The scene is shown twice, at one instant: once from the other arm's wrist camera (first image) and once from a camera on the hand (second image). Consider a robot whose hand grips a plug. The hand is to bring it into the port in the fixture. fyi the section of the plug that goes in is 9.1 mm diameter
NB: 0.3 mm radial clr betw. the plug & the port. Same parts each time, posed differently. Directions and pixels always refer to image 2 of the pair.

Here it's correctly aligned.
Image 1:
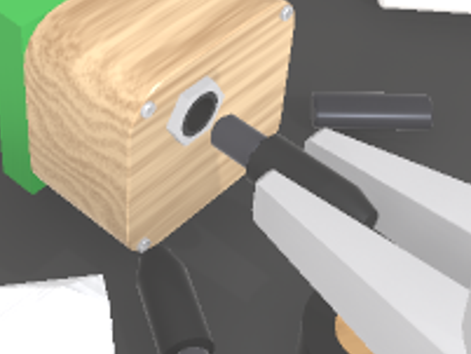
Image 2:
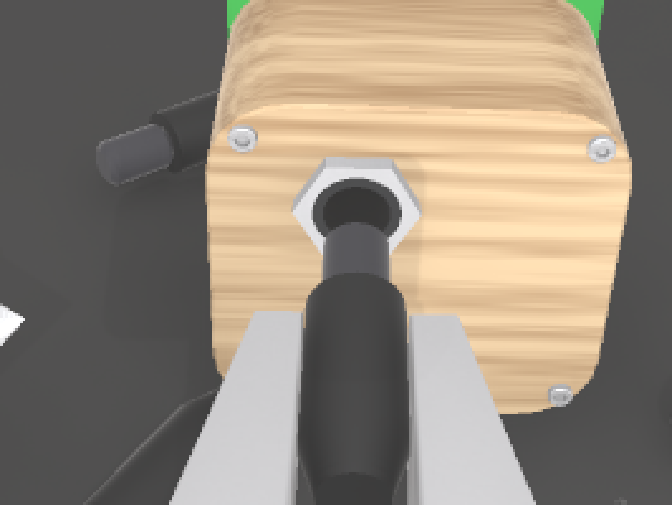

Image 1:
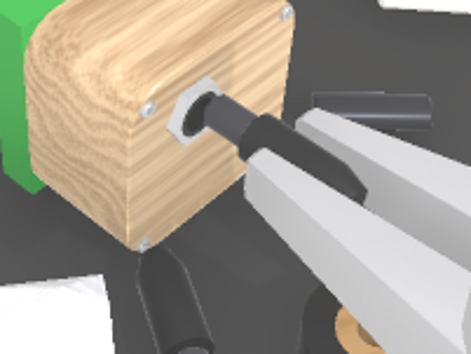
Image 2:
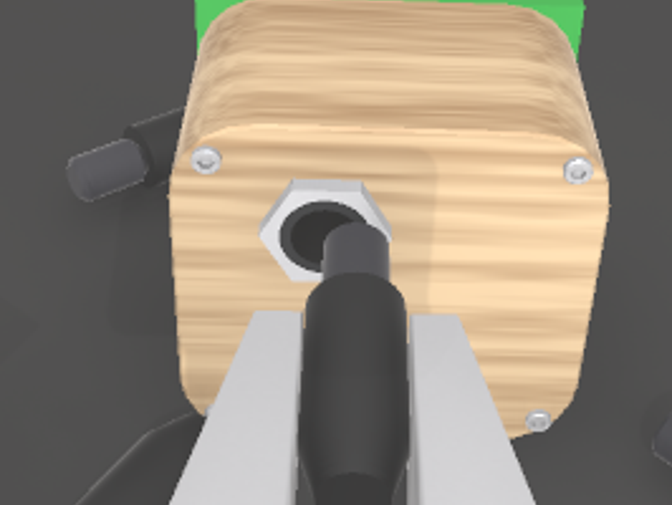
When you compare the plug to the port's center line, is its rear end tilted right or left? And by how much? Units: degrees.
0.0 deg
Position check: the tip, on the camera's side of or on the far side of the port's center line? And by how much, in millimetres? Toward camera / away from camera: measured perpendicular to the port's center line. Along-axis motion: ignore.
Far side, 1 mm
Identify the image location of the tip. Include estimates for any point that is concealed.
(356, 242)
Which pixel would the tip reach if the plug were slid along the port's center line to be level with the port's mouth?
(356, 241)

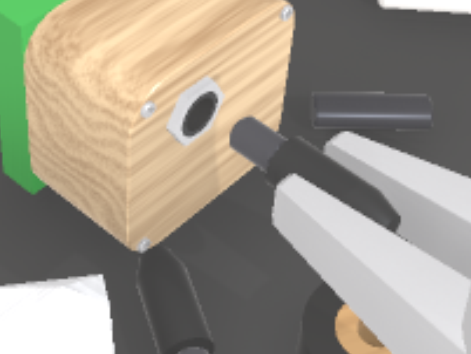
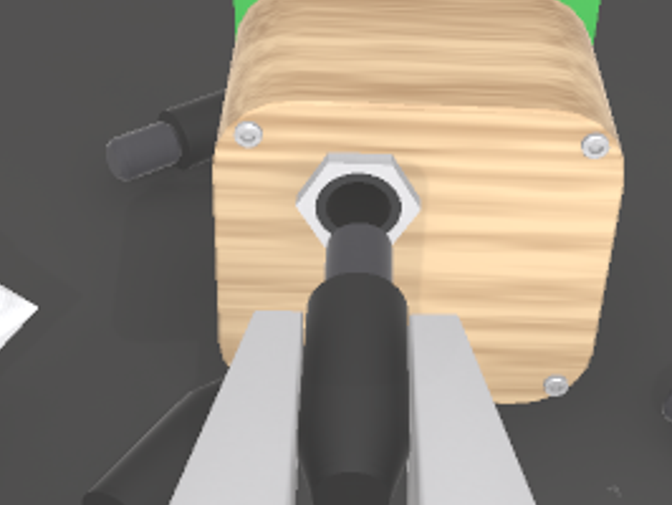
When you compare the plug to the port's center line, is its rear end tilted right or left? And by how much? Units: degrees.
Left, 0.5 deg
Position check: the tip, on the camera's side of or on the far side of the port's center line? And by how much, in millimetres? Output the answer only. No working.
Camera's side, 3 mm
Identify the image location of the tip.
(359, 242)
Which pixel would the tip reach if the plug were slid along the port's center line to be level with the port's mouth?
(360, 191)

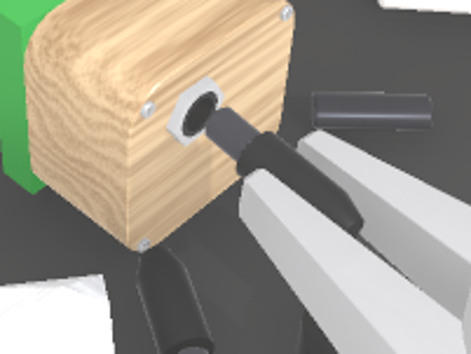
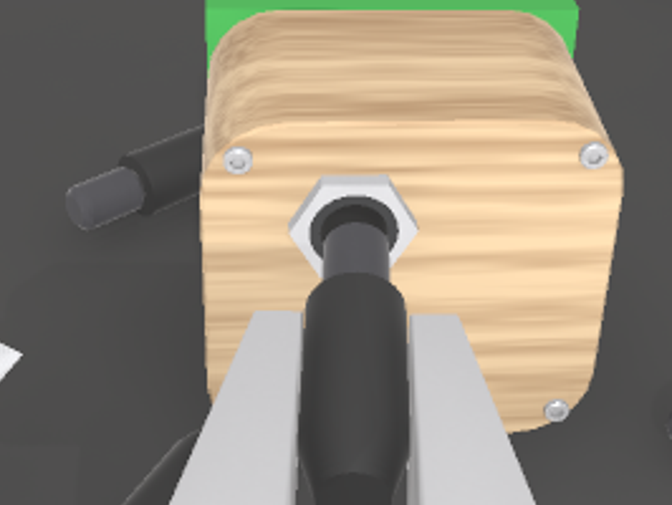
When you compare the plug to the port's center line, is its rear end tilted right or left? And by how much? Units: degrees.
Left, 4.7 deg
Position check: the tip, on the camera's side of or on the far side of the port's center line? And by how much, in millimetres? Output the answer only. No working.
Camera's side, 2 mm
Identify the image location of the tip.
(356, 242)
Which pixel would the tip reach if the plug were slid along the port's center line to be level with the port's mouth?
(354, 222)

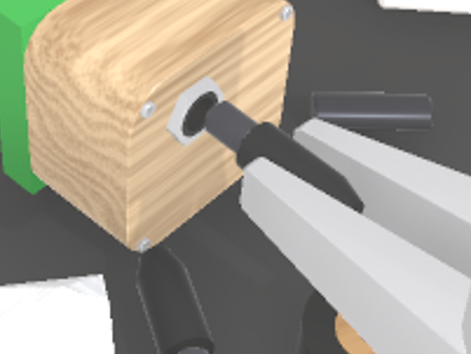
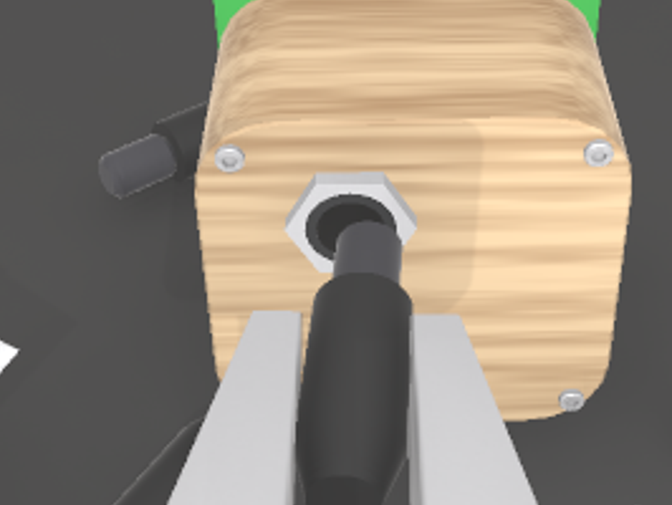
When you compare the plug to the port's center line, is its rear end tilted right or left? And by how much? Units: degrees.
Left, 3.8 deg
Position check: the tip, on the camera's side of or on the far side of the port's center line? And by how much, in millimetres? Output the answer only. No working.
0 mm
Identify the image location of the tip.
(370, 240)
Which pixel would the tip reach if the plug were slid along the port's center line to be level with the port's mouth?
(370, 230)

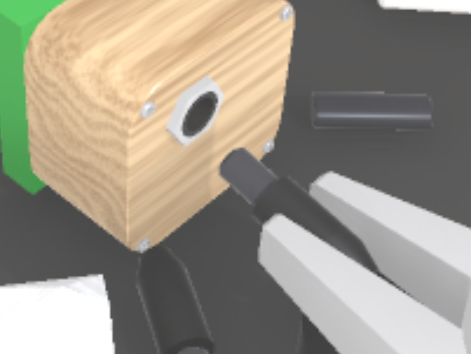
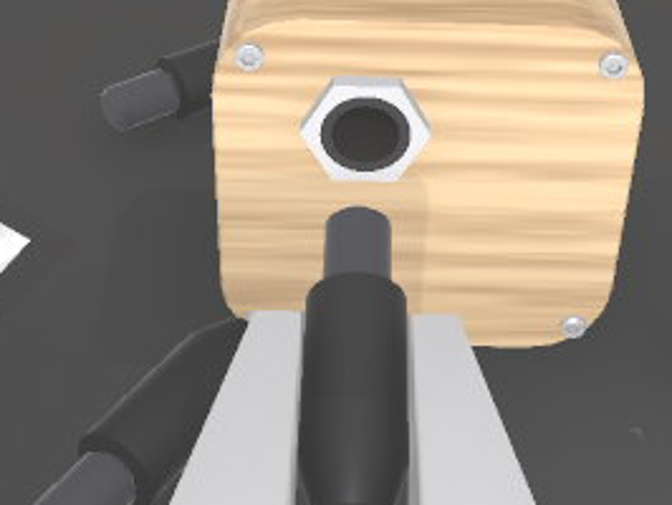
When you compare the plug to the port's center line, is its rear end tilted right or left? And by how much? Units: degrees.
Left, 0.6 deg
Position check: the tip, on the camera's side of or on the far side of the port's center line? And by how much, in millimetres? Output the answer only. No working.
Far side, 7 mm
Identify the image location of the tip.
(358, 221)
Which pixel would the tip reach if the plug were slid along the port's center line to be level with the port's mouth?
(358, 175)
